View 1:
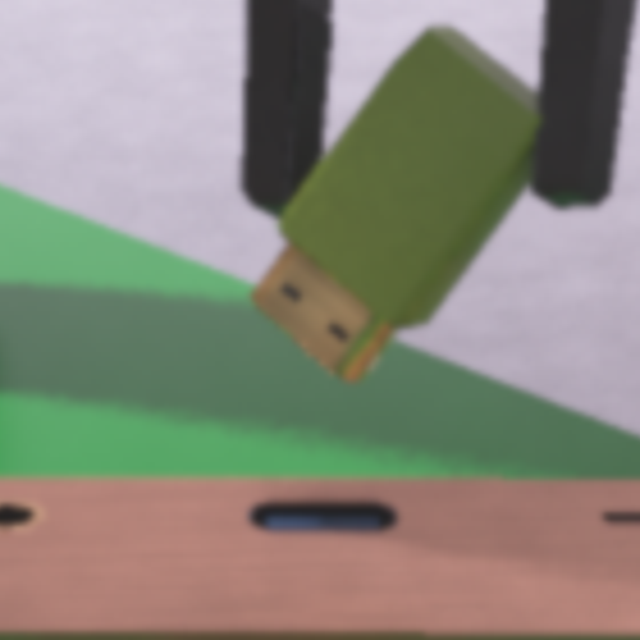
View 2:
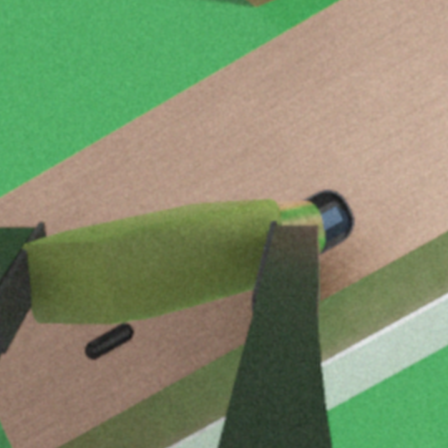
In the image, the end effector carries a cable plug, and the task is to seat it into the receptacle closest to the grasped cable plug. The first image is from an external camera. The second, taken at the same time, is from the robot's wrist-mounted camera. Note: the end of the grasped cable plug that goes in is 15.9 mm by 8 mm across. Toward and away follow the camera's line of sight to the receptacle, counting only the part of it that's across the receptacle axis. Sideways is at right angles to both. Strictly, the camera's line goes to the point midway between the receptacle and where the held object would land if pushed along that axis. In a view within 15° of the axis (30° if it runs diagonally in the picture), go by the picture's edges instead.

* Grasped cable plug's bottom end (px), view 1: [306, 338]
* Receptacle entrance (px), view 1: [323, 516]
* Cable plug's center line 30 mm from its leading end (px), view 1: [459, 126]
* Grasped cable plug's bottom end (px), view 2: [285, 229]
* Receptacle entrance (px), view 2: [302, 232]
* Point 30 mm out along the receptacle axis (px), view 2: [240, 206]
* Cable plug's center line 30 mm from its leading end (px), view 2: [115, 271]
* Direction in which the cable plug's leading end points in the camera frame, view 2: [0.63, -0.20, 0.75]
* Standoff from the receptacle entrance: 19.9 mm
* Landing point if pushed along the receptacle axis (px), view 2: [323, 244]
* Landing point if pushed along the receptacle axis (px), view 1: [305, 504]
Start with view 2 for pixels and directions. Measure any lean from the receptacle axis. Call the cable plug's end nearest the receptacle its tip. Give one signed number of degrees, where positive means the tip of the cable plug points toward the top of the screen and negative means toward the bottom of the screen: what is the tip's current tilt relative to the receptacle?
26
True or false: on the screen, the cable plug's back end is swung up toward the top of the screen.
False
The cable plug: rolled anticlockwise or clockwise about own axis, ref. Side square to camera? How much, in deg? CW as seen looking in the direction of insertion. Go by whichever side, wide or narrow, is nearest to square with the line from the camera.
Clockwise, 8°
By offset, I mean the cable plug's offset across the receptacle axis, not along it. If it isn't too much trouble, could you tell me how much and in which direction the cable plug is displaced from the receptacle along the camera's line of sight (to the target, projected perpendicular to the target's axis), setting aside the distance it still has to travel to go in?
3.8 mm toward the camera
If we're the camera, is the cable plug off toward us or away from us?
toward us
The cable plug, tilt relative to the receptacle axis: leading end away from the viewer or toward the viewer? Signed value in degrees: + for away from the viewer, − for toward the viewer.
-23
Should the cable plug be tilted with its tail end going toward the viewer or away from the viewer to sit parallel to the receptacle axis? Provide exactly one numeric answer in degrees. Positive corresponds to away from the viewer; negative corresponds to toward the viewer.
-23
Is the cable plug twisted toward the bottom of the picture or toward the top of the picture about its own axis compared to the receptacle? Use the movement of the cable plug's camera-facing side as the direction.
Down
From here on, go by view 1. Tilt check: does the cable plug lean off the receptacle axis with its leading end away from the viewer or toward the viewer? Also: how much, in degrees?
Toward, 1°
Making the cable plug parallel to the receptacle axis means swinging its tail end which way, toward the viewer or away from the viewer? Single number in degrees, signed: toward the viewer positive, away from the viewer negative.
1
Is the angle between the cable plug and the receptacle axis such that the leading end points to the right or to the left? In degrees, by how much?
Left, 34°
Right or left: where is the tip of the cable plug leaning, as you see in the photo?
left
